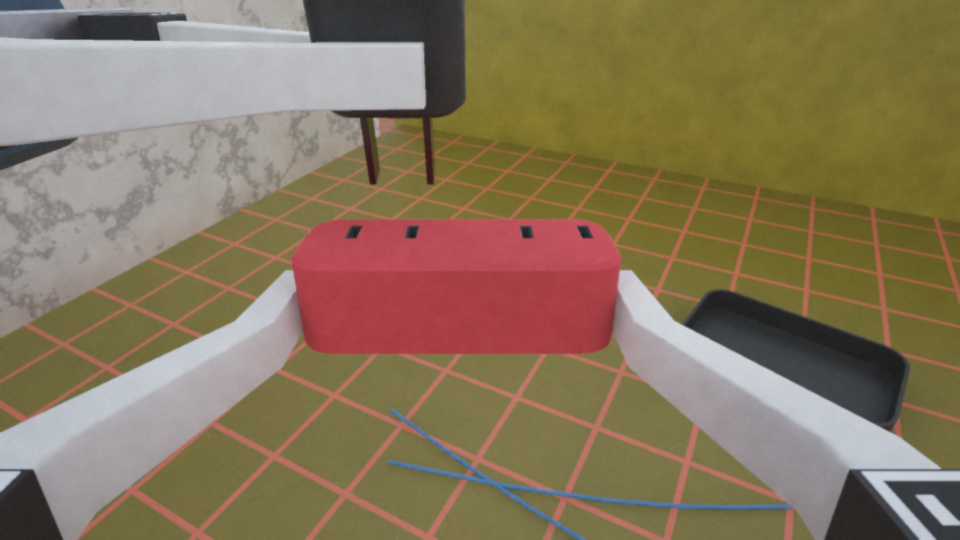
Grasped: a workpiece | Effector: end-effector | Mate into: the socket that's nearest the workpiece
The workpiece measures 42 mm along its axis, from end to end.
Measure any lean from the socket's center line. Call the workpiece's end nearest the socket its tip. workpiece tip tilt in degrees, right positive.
2
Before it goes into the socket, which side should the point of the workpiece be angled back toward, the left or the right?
It should be angled back toward the left.
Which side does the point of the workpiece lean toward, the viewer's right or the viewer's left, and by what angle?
The viewer's right, 2°
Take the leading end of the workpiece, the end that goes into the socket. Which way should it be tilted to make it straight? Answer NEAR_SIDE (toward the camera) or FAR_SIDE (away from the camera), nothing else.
NEAR_SIDE
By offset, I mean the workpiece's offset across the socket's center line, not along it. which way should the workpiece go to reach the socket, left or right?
left
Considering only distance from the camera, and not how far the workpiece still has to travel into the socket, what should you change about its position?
Move it closer to the camera
